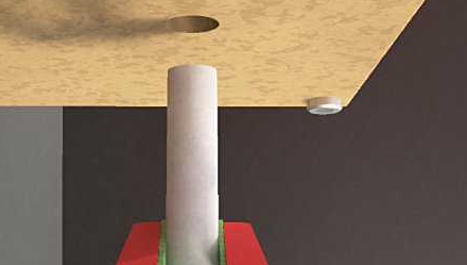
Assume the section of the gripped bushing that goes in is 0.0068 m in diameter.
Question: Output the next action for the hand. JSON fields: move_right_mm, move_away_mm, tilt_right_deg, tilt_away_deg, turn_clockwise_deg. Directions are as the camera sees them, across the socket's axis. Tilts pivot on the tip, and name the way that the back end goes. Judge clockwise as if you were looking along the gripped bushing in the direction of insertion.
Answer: {"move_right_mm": 0.1, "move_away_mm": -0.4, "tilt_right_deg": 0, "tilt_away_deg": 0, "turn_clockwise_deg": 0}
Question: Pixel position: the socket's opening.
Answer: (192, 24)
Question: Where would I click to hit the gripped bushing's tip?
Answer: (192, 71)
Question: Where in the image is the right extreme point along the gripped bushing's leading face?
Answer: (216, 71)
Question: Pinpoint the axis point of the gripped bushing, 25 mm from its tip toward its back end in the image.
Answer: (192, 258)
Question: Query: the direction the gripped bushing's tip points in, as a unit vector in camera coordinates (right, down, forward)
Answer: [0.00, -0.95, 0.30]
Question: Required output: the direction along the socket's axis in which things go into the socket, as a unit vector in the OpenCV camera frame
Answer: [0.00, -0.95, 0.30]
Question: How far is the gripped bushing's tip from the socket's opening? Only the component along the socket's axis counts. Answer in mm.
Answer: 6.7 mm
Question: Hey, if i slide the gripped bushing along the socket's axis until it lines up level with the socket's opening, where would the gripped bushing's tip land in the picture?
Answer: (192, 25)
